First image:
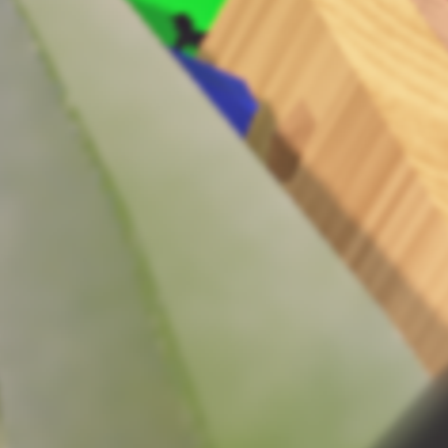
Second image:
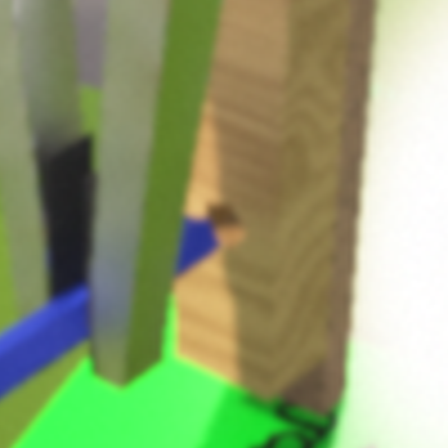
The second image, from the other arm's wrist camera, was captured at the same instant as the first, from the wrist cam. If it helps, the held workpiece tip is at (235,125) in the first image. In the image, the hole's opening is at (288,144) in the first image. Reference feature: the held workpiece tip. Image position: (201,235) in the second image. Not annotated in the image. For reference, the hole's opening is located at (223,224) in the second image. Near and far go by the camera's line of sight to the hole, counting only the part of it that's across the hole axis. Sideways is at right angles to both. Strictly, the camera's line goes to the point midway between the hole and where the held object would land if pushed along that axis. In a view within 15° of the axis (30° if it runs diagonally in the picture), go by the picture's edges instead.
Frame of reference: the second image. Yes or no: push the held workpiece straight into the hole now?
Yes. It's lined up and straight, so push it straight in.
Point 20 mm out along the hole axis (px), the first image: (78,57)
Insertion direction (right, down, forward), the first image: [0.91, 0.38, 0.17]
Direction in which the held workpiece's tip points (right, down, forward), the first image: [0.91, 0.38, 0.17]
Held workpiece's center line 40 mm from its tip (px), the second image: (25,352)
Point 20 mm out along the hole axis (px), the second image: (140,279)
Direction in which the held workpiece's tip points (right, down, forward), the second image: [0.61, -0.45, 0.65]
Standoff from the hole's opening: 5.4 mm
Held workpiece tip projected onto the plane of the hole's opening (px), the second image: (223,220)
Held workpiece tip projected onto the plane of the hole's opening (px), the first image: (290,148)
